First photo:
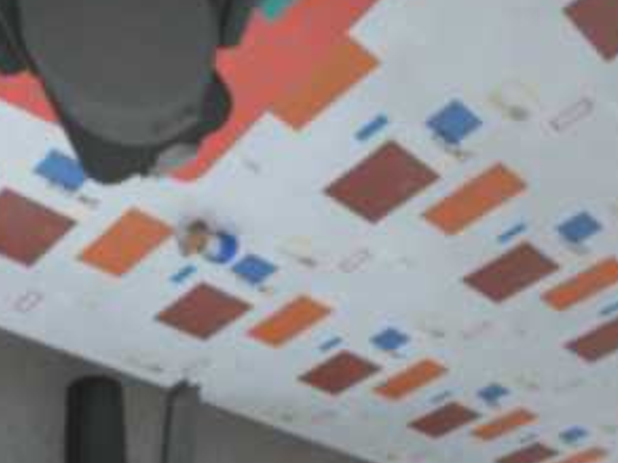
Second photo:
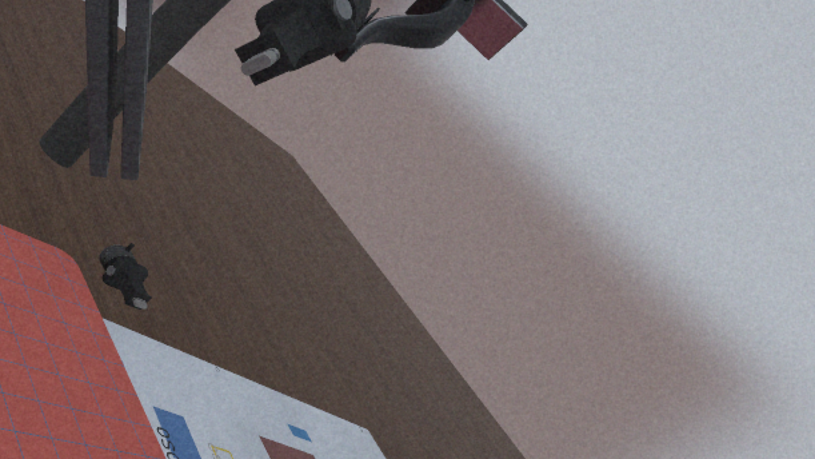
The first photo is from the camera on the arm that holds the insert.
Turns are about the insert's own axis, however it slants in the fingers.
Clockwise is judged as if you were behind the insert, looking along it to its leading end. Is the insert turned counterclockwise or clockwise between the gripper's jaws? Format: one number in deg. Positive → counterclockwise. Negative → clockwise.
+21
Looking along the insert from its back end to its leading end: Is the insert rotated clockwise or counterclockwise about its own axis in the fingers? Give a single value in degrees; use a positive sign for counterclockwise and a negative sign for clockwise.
+21
